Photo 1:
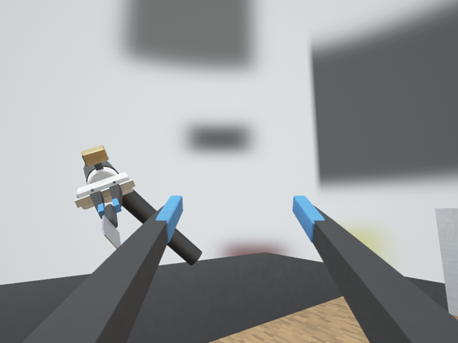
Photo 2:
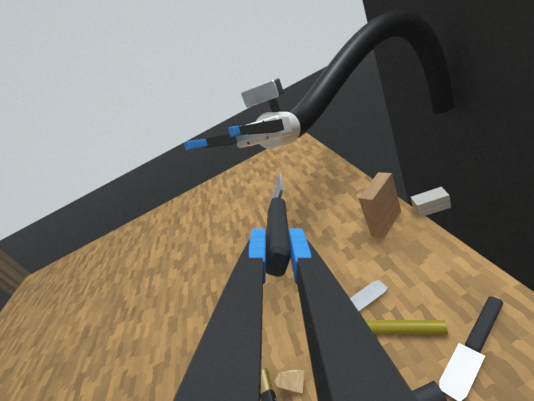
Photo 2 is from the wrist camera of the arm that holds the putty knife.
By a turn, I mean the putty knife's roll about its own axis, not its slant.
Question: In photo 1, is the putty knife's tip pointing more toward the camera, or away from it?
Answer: Toward
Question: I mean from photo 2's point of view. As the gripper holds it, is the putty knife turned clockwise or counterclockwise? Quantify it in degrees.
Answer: 16° clockwise
